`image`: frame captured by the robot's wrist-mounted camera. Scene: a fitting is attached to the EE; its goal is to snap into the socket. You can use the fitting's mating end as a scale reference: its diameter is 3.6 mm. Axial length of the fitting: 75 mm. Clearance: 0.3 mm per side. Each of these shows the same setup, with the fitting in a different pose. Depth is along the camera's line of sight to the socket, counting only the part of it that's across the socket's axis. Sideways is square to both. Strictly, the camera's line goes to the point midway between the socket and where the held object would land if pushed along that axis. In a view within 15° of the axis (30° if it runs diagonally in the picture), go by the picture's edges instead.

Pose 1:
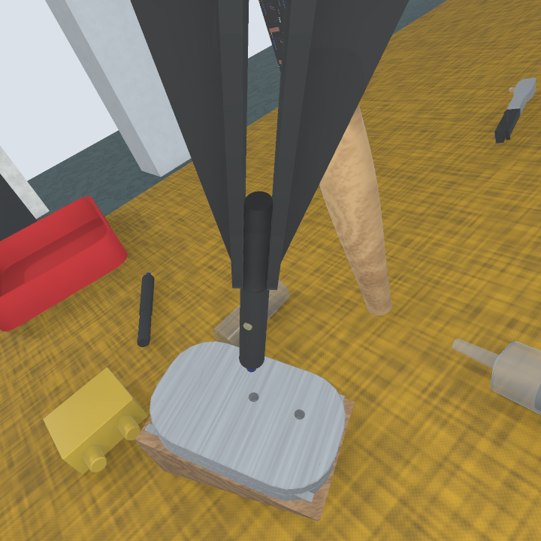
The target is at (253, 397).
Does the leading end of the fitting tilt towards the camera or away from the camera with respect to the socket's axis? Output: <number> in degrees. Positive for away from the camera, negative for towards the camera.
2
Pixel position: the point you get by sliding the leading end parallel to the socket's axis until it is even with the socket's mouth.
(253, 399)
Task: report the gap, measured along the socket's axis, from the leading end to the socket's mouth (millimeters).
23.5 mm

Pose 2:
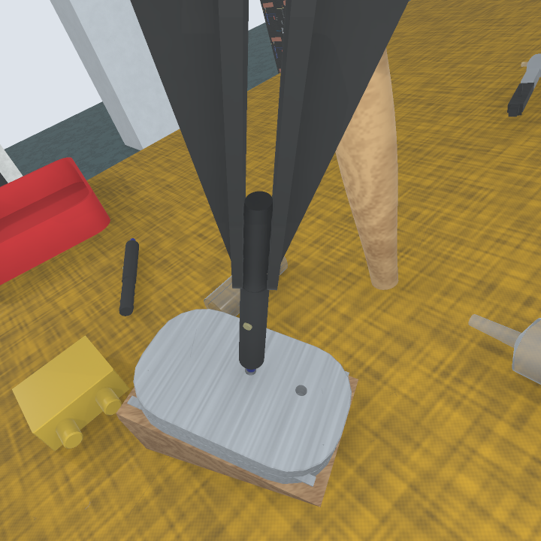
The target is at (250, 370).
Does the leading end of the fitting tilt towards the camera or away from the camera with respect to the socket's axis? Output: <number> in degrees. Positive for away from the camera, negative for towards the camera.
0
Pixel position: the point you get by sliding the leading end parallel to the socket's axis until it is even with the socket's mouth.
(251, 370)
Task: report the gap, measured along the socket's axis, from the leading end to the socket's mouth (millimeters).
1.5 mm

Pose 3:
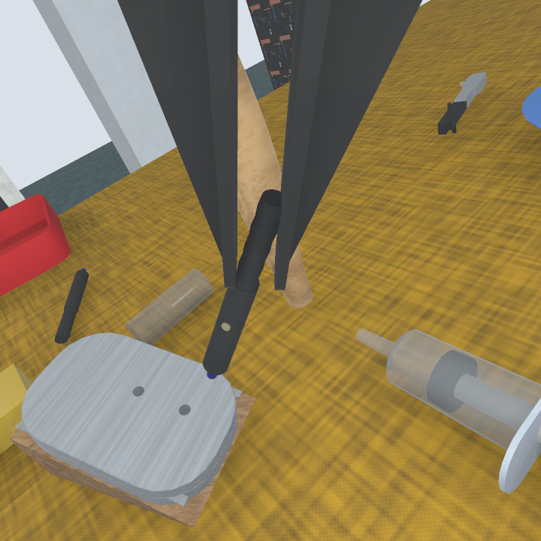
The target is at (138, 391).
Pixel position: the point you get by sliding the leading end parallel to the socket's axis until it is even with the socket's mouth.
(214, 392)
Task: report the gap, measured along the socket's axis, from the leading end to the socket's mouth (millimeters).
11.4 mm

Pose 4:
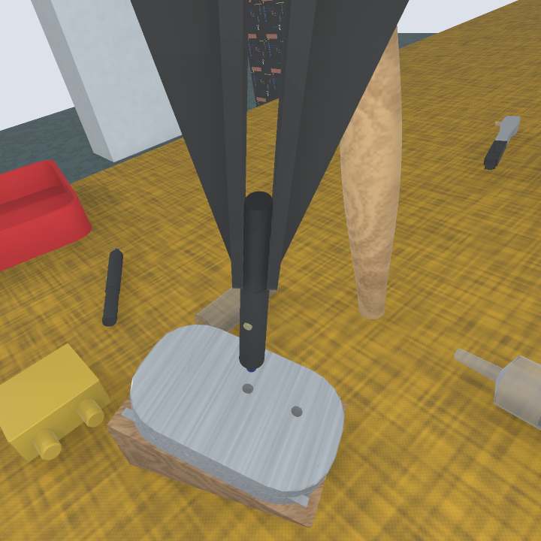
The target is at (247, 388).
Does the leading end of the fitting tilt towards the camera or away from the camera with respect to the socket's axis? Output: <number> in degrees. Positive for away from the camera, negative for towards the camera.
5
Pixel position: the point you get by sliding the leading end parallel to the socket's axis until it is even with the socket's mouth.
(248, 379)
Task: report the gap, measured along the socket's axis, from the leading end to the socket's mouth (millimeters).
8.1 mm
